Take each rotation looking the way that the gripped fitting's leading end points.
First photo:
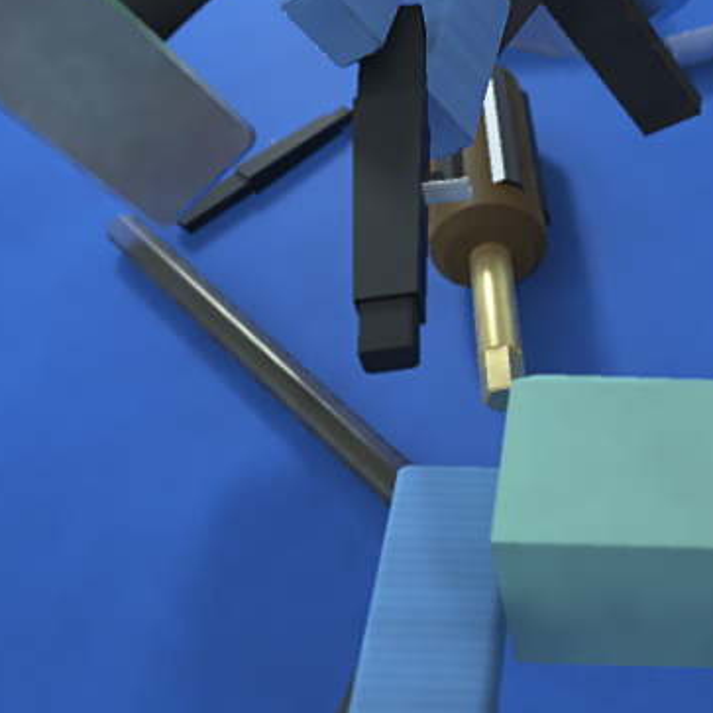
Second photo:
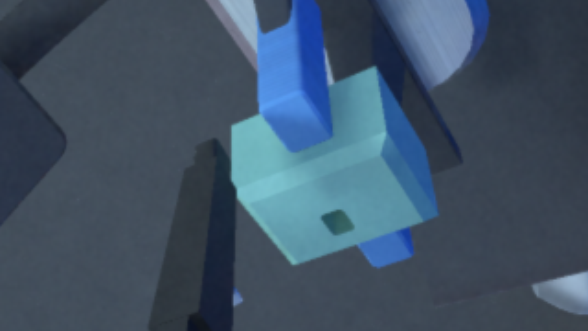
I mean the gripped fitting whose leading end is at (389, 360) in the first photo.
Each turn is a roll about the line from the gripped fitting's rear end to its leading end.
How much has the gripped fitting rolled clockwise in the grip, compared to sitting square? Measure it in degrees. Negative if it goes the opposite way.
-30
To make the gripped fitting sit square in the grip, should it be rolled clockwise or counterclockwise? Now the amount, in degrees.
30 degrees clockwise
